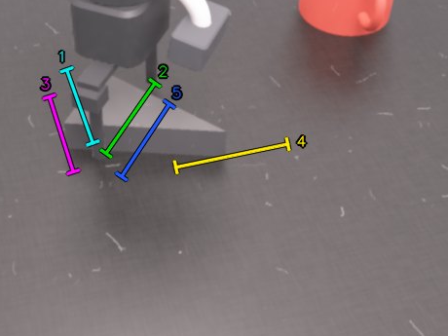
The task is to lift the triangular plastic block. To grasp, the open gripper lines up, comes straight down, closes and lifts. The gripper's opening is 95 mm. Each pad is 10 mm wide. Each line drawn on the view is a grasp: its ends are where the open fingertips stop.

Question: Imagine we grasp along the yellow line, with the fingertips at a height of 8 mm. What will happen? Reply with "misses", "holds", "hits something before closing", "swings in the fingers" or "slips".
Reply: misses
